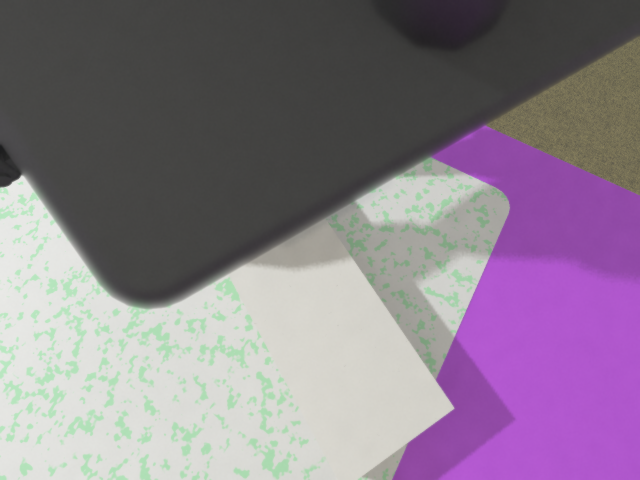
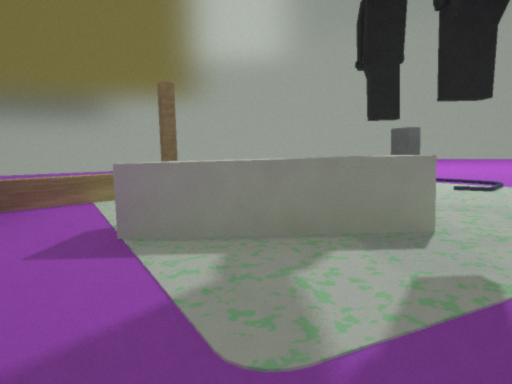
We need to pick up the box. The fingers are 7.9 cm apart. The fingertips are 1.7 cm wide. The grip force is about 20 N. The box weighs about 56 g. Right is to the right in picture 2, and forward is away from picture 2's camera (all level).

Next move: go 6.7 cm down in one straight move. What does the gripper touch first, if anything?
The table
